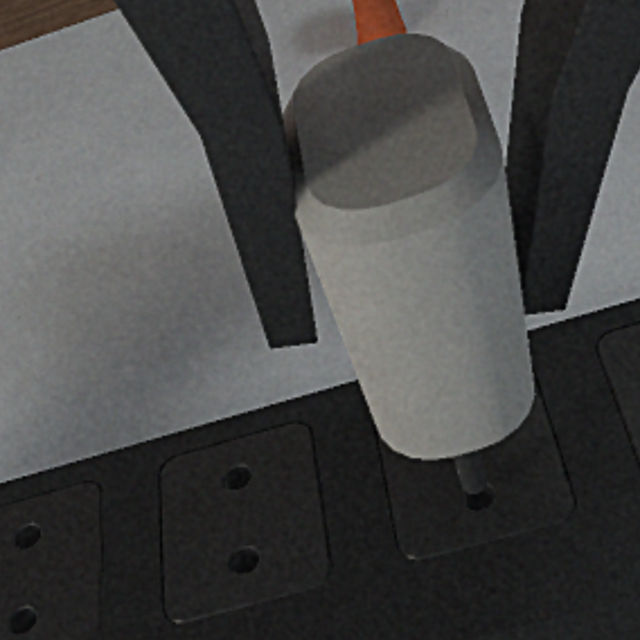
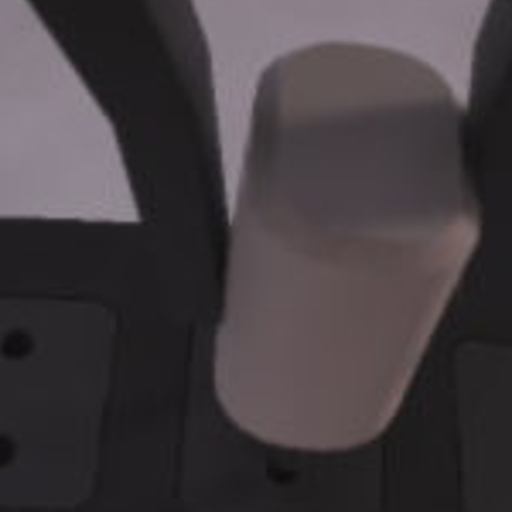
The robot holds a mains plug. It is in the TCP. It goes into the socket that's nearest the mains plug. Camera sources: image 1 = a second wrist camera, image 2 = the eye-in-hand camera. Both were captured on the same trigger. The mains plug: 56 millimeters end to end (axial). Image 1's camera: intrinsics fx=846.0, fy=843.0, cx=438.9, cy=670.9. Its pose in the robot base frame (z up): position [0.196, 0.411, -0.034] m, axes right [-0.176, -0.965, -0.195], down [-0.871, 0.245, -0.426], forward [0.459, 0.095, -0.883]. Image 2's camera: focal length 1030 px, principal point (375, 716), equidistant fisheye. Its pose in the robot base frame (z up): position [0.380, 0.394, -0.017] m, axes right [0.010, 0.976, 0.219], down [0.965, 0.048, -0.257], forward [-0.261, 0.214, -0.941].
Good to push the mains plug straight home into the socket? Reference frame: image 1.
Yes. It's lined up and straight, so push it straight in.
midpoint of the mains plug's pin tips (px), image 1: (464, 442)
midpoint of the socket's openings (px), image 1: (467, 454)
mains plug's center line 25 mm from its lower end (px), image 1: (434, 328)
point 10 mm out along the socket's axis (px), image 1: (457, 414)
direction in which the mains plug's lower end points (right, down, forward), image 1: [0.20, 0.43, 0.88]
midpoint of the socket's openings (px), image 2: (285, 413)
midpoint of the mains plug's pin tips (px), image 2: (288, 404)
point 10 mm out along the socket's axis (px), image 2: (295, 377)
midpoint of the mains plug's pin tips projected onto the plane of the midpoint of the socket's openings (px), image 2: (285, 414)
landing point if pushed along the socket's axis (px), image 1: (467, 453)
